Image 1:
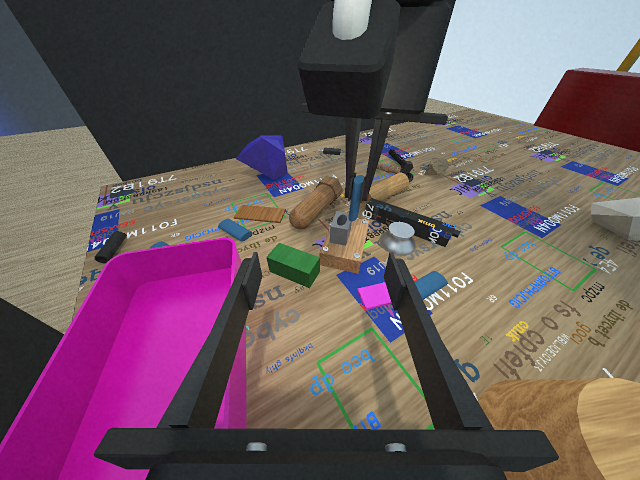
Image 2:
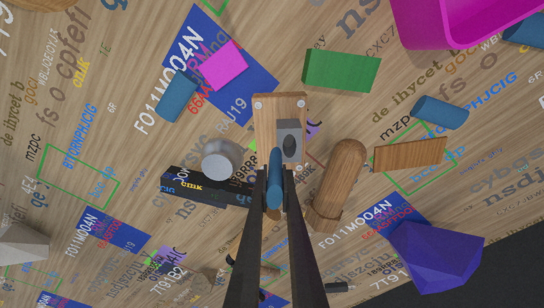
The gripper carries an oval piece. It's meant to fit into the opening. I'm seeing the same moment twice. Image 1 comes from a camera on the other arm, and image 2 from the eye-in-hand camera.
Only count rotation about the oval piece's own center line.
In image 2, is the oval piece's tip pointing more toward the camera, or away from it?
Away
